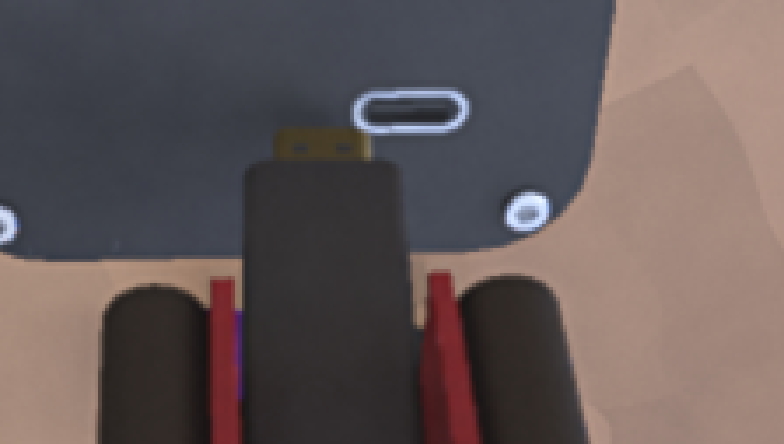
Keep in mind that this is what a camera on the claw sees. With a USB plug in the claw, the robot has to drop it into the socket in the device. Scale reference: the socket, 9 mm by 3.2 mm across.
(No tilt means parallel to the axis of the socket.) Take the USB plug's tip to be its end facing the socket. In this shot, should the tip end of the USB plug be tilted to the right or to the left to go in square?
It should be tilted to the left.
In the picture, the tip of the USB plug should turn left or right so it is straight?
left
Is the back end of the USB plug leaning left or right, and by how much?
Left, 2°
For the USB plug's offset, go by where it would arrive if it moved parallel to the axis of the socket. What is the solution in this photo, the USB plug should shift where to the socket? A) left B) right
B
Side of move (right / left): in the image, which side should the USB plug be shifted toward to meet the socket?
Right
